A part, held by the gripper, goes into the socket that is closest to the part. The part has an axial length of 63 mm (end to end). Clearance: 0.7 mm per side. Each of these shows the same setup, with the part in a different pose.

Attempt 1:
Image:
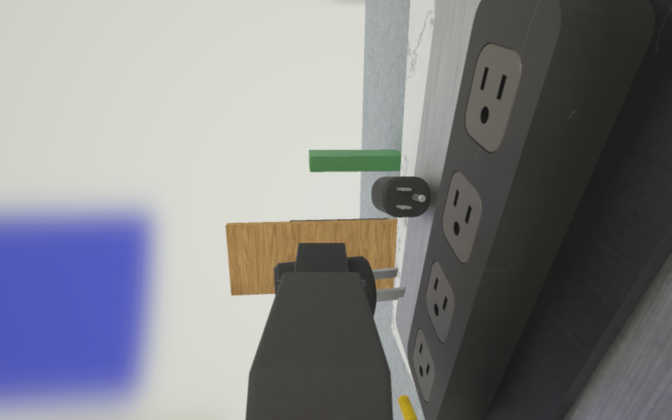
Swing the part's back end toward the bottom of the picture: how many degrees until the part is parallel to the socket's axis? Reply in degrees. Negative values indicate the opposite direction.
-3.3
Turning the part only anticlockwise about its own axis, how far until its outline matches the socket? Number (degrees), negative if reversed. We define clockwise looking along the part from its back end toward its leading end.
7.9
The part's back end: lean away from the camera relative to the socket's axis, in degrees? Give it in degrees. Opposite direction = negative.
-3.5
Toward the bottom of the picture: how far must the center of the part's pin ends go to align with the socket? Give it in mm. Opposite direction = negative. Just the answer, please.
7.1
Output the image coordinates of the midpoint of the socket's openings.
(438, 301)
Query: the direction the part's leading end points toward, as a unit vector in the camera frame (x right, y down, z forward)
[0.98, -0.06, 0.17]

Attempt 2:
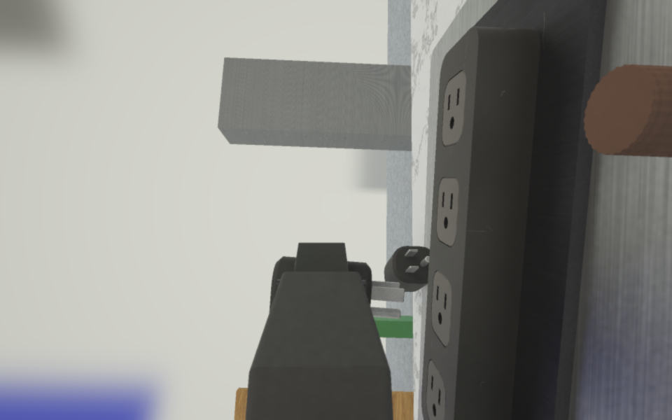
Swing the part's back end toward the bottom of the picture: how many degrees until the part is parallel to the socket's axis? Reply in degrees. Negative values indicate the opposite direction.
2.6
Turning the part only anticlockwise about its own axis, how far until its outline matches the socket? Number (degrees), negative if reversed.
-3.4
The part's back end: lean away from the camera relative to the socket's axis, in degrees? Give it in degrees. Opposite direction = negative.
0.9
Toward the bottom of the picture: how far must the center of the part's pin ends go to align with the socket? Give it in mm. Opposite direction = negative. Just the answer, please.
1.7
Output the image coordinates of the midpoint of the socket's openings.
(440, 307)
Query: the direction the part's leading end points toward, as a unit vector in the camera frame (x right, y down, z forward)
[1.00, 0.08, 0.00]

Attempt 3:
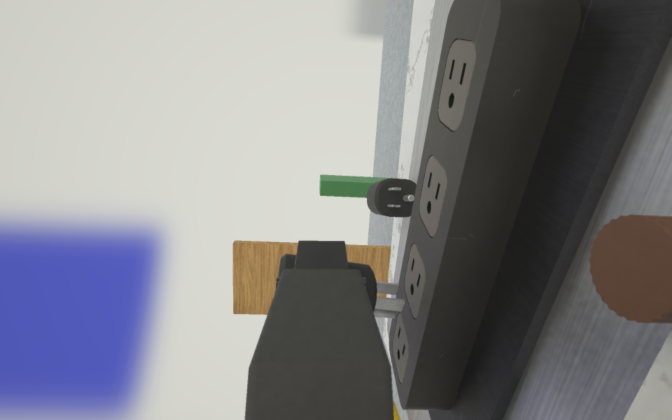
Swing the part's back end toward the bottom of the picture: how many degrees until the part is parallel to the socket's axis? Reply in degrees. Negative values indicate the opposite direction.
5.1
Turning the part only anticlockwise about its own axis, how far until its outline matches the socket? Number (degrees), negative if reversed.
-2.5
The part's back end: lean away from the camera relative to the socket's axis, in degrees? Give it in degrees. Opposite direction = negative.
-6.4
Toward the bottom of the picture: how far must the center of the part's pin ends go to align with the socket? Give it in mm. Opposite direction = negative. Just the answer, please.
-12.7
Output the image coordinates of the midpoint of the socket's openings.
(413, 280)
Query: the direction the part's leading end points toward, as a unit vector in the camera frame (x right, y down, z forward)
[0.98, 0.15, 0.15]

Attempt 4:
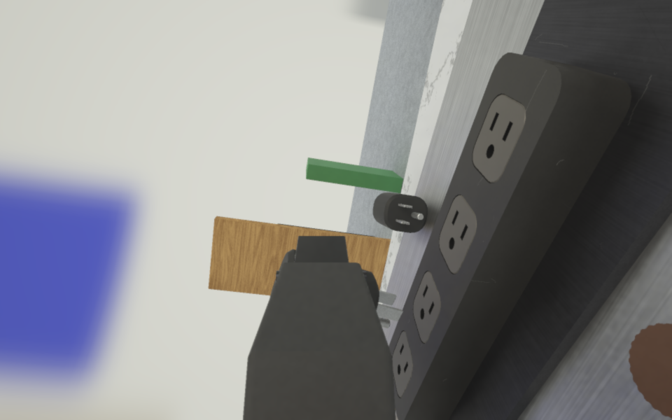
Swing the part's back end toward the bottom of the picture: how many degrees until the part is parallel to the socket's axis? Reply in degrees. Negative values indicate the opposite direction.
7.9
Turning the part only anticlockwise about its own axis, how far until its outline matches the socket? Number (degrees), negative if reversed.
-8.7
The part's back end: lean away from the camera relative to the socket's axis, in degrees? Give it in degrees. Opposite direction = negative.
-8.6
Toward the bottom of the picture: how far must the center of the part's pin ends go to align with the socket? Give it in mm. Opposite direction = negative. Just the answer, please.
-6.6
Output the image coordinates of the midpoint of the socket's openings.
(425, 306)
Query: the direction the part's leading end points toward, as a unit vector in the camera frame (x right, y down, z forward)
[0.93, 0.30, 0.23]

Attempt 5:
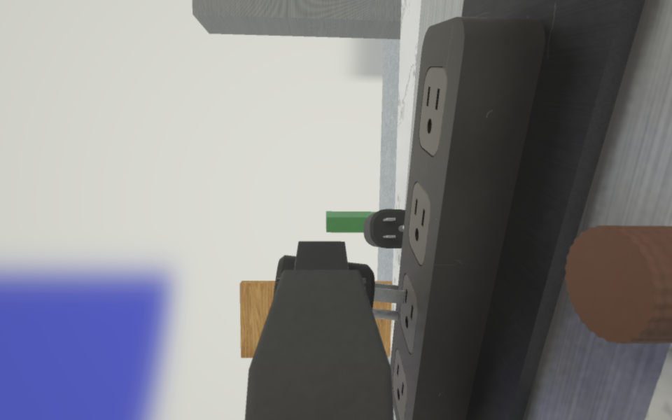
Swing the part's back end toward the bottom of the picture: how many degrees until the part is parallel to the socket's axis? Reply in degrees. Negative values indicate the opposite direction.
5.7
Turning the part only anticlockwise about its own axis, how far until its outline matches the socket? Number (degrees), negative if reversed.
-21.8
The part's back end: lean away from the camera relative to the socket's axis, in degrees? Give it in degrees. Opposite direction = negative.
-4.5
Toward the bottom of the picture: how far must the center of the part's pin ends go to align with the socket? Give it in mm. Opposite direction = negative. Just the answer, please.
4.0
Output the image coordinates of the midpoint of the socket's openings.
(407, 312)
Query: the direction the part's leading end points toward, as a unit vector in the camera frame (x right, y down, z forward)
[0.99, 0.13, 0.09]
